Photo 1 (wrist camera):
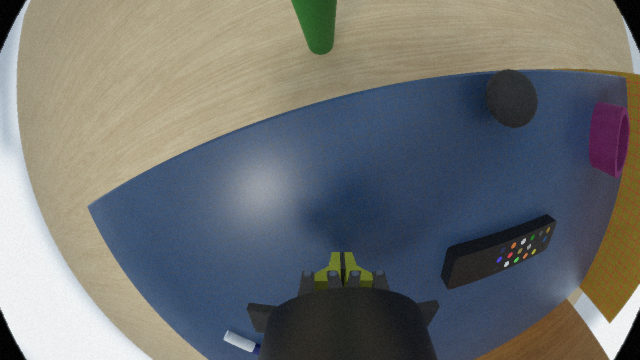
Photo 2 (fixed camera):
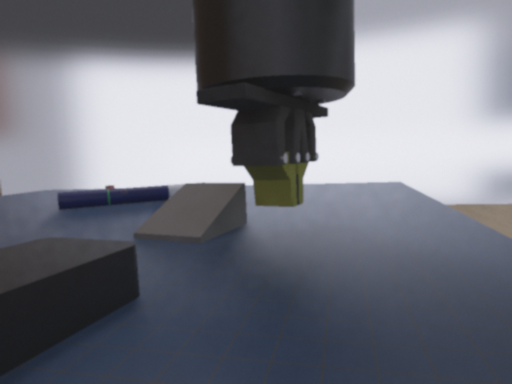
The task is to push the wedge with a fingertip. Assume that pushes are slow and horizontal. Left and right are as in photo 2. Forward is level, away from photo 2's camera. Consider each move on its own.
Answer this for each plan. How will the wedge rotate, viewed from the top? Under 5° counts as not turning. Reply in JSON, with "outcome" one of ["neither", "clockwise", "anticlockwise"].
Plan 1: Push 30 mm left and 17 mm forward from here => {"outcome": "neither"}
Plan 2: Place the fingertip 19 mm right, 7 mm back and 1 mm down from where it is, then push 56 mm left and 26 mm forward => {"outcome": "neither"}
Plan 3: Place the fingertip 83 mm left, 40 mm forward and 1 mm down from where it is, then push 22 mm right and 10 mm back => {"outcome": "neither"}
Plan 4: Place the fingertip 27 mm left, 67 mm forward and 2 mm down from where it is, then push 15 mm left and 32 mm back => {"outcome": "neither"}
